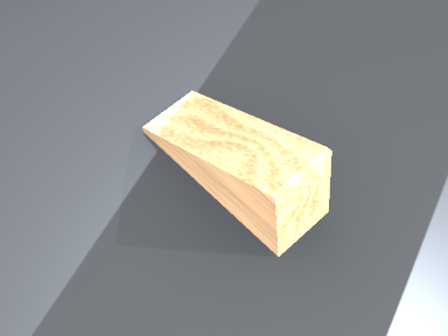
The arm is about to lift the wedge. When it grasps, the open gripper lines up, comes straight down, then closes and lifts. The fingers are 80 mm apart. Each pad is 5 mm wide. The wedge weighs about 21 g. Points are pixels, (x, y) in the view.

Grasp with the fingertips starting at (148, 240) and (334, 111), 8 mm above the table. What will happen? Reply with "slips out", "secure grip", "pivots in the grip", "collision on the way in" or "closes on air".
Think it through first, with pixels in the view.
Way in: clear.
The fingers overlap it by 19 mm from their tips.
Width at the pads: 23 mm
Once gripped, the pads press on it about 5° from head-on.
Weight: about 21 g
Center of mass: (250, 168), 2 mm horizontally from the middle of where it's gripped
The pads can hold that.
Answer: secure grip
